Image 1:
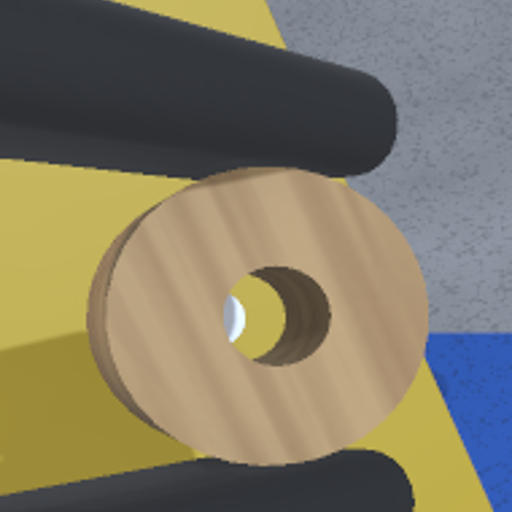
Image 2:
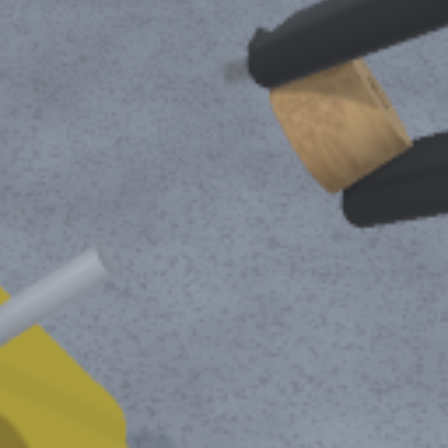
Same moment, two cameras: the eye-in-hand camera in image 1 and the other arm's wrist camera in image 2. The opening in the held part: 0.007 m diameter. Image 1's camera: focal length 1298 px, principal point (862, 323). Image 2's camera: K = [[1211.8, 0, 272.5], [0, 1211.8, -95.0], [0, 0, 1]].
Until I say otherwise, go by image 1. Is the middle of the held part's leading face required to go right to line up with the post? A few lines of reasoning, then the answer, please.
Leading end at (238, 317), post at (213, 318)
Gap along the axis ≈ 42.0 mm
Pushed straight on, it lands at (166, 320)
Its miss has a component of 47.1 px left
Scale that way ≈ 10.44 px/mm
Offset = 47.1 / 10.44 = 4.5 mm
=> yes
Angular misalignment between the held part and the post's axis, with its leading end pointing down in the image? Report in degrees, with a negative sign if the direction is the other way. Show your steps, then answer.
Leading end at (238, 317)
10 mm back along its center line: (262, 316)
If it were straight, that would be at (262, 316)
The difference has a component of 0.0 px up in the image
At about 13.67 px/mm, that's 0.0 / 13.67 = 0.0 mm
Its tail end leans asin(0.0 / 10) = 0° that way
=> 0
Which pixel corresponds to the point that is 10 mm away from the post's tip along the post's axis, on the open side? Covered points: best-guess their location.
(230, 318)
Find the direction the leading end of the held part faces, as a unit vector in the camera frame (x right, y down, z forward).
[-0.57, 0.00, 0.82]
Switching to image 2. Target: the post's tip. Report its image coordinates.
(106, 259)
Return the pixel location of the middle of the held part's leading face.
(301, 141)
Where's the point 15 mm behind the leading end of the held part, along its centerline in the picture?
(375, 95)
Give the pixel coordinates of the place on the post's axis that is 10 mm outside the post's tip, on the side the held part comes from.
(152, 229)
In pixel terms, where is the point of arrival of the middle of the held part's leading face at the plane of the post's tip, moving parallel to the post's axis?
(101, 268)
